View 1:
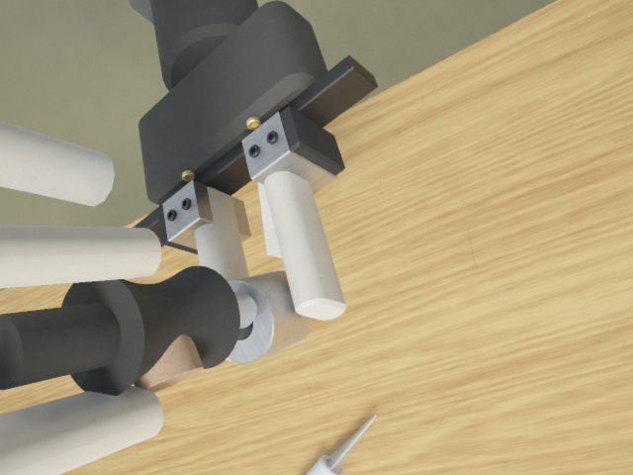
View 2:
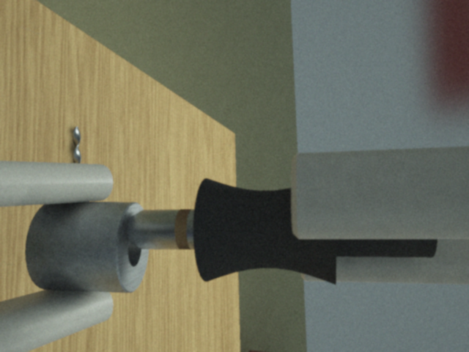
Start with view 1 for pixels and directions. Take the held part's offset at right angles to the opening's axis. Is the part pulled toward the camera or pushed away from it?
pulled

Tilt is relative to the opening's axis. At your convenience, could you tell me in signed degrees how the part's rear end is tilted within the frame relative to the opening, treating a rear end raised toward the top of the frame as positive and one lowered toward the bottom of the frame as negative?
+4°

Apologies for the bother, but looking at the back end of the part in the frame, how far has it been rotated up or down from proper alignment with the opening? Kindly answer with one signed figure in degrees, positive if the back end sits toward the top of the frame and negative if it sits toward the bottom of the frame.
+4°

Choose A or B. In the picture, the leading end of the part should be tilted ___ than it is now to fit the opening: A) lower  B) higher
B

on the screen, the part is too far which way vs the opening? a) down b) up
b

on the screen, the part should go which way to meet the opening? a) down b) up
a

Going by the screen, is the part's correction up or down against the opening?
The correction is down on the screen.
